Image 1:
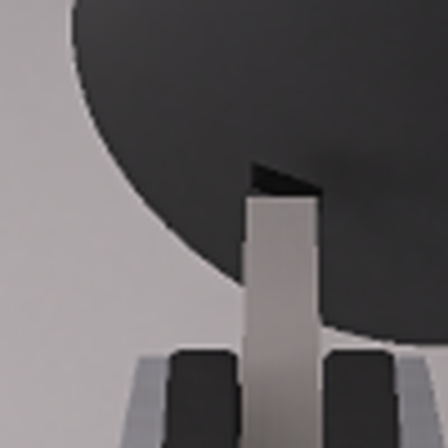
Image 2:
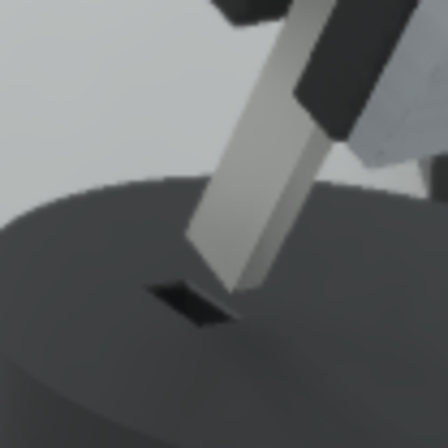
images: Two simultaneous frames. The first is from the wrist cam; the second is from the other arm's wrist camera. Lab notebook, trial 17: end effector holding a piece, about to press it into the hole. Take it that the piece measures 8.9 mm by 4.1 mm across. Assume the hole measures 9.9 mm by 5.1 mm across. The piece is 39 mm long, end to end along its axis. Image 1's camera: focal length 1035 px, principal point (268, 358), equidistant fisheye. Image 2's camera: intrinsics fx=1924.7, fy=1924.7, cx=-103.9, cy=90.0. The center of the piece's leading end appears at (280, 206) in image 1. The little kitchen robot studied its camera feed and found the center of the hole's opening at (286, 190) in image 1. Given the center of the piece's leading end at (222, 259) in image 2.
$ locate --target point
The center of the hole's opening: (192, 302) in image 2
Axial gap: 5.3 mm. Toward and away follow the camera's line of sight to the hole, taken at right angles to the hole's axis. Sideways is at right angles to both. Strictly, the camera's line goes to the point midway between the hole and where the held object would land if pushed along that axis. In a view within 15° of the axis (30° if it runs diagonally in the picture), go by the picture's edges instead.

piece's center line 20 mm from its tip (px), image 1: (281, 329)
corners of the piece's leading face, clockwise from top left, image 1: (246, 196), (315, 196), (314, 217), (247, 217)
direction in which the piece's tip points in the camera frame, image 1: [0.00, -0.82, 0.57]
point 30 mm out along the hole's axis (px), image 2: (220, 38)
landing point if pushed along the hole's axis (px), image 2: (217, 304)
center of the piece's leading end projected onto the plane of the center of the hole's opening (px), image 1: (297, 181)
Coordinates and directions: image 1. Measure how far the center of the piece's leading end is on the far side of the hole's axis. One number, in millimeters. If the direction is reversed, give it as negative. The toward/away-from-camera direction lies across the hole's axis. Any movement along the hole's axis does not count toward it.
-2.7
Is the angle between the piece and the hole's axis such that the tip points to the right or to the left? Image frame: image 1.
left
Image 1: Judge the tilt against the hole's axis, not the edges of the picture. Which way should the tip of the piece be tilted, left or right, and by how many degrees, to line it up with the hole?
Right, 23 degrees
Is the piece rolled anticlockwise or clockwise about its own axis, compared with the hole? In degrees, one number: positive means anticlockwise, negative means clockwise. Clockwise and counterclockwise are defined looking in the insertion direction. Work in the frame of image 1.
5
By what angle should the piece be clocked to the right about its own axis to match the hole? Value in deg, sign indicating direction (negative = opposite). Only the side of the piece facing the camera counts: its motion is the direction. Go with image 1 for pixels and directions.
5
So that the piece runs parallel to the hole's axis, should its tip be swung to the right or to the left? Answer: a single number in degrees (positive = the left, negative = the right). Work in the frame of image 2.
-14
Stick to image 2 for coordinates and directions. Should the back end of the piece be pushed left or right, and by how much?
Left, 14°
